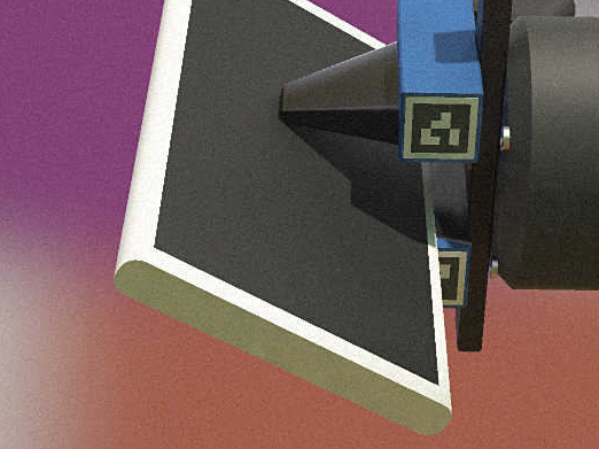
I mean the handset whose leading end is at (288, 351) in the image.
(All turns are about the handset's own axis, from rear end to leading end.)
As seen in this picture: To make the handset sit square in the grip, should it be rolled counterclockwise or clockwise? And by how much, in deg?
counterclockwise, 32 degrees
